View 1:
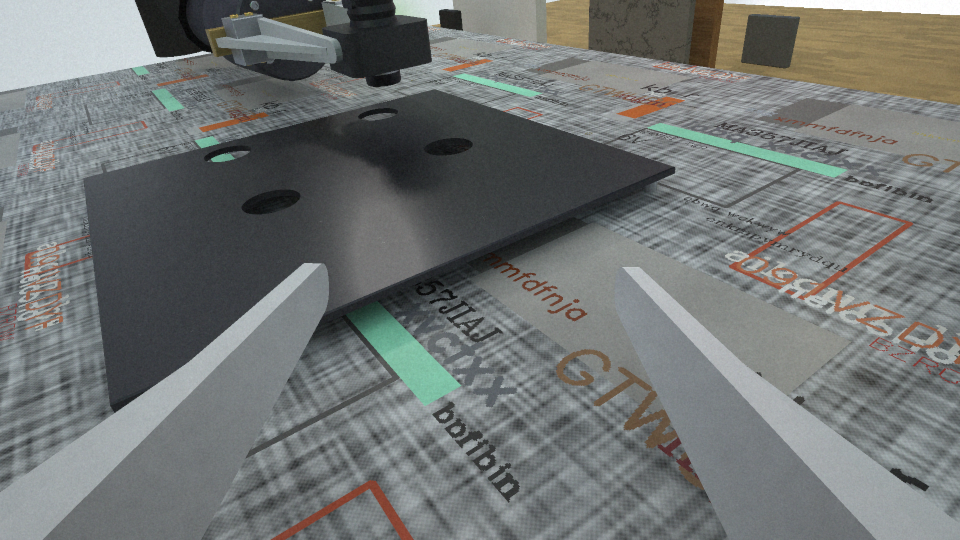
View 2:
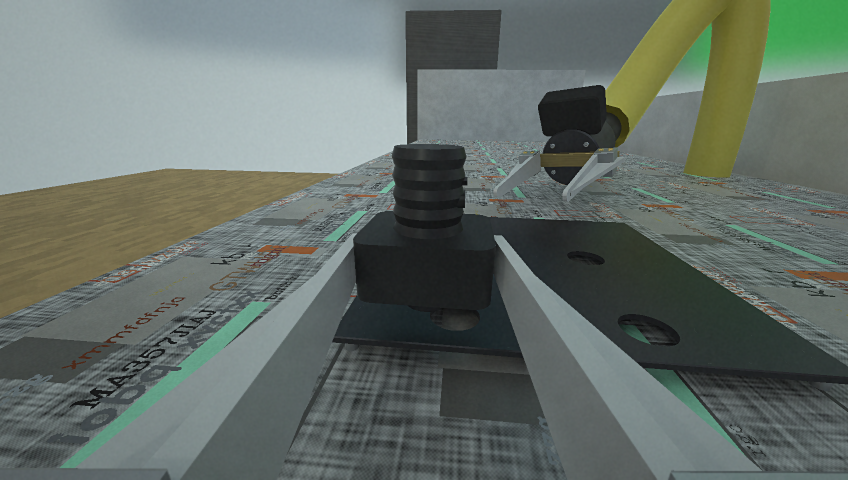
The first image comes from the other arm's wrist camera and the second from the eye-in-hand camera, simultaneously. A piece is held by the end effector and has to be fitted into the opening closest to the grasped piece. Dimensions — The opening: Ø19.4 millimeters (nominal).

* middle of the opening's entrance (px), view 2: (454, 315)
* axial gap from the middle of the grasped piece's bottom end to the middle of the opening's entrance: 11.6 mm
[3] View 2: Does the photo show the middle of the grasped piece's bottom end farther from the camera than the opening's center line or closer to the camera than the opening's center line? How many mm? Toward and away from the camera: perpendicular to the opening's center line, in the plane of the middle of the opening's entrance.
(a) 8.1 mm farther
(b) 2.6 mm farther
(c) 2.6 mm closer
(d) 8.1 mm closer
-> d
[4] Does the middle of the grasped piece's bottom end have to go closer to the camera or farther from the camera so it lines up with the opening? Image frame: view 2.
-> farther
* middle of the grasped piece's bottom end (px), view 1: (384, 82)
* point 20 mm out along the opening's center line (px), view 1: (370, 71)
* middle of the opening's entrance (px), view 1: (378, 114)
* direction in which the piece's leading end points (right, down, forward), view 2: [-0.01, 0.94, 0.34]
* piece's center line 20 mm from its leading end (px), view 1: (376, 38)
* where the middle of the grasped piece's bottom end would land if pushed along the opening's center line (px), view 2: (427, 326)
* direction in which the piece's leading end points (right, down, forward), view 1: [0.09, 0.84, 0.54]
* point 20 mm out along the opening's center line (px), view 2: (456, 268)
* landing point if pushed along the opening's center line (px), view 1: (388, 106)
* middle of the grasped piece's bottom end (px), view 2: (427, 299)
